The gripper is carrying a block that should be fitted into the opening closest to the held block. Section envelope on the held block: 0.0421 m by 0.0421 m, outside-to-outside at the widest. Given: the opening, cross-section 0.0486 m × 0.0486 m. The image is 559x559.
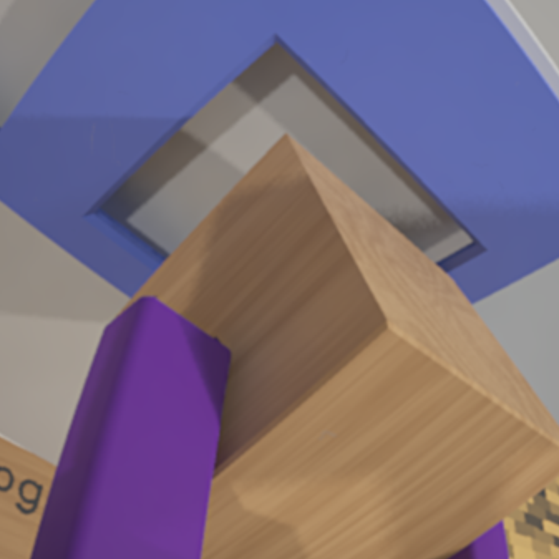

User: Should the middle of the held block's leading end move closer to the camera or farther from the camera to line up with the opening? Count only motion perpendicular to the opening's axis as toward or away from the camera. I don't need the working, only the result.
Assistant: closer

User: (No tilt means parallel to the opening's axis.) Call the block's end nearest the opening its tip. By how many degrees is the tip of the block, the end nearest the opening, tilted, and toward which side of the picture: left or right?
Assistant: 16.6° to the left

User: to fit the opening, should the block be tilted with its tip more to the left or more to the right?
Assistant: right

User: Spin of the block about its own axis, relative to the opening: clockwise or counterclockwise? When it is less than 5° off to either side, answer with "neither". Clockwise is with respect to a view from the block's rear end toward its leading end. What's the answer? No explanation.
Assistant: neither

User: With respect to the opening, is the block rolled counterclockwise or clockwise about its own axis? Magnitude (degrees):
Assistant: 0.0°

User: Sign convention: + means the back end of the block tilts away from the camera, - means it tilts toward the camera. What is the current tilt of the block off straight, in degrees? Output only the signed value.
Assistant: -14.0

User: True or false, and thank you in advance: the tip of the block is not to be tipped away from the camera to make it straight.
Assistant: True

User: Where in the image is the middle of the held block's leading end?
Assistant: (287, 301)

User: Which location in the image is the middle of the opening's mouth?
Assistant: (277, 233)

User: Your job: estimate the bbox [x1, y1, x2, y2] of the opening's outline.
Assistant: [90, 45, 477, 355]

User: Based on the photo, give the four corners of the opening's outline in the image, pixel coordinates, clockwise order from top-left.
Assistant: (90, 218), (275, 45), (477, 249), (280, 355)

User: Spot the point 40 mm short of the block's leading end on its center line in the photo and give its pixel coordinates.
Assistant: (357, 498)

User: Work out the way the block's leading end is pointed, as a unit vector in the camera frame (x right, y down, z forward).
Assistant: [-0.27, -0.49, 0.83]

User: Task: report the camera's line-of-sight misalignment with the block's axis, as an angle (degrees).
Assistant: 38.4°

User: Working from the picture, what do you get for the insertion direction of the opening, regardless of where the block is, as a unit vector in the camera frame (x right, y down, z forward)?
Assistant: [0.06, -0.65, 0.76]

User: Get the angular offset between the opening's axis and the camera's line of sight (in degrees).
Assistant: 42.4°

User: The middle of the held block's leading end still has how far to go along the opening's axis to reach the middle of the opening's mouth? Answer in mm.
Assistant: 9.4 mm

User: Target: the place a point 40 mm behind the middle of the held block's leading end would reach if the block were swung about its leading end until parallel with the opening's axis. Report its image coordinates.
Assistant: (251, 531)

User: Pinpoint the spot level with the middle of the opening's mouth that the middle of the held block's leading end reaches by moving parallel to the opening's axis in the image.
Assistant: (293, 262)

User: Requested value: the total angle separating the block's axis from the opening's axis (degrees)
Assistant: 21.6°
